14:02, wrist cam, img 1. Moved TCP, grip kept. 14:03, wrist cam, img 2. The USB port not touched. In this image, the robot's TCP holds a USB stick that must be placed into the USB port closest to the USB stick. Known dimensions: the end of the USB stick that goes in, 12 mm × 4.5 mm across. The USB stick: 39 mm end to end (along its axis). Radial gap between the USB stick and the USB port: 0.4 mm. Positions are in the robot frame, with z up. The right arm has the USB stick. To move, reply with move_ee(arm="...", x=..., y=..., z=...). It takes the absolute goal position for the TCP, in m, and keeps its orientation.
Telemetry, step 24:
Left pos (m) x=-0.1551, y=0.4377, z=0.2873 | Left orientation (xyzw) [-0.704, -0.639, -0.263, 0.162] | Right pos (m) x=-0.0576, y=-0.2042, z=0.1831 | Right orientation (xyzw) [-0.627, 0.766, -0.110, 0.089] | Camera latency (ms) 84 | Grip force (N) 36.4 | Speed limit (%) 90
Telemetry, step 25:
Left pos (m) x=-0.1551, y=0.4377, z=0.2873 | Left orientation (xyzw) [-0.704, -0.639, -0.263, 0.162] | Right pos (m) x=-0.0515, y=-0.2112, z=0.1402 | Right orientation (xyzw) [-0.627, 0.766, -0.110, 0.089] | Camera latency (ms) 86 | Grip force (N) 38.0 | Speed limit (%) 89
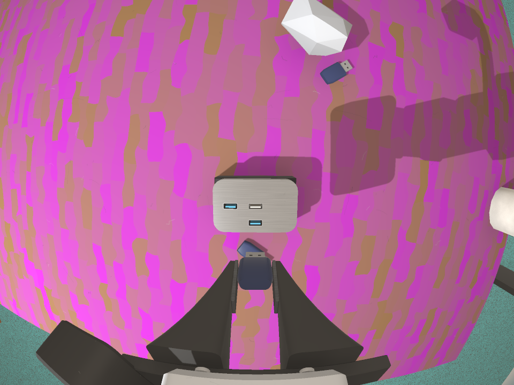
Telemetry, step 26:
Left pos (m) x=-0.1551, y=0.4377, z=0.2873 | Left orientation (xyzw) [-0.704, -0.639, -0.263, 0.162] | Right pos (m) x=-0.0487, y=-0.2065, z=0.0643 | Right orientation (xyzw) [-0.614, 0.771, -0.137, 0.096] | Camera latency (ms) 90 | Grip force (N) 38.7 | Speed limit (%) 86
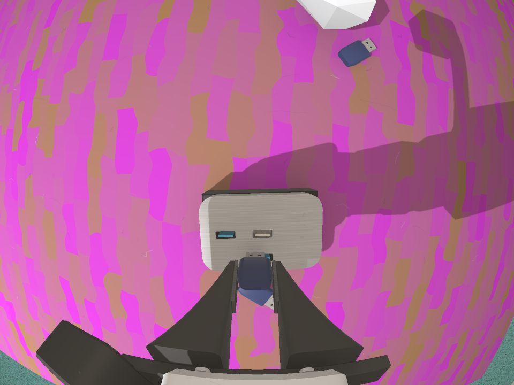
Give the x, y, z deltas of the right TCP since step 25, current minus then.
x=0.0028, y=0.0047, z=-0.0759

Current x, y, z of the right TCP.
x=-0.0487, y=-0.2065, z=0.0643
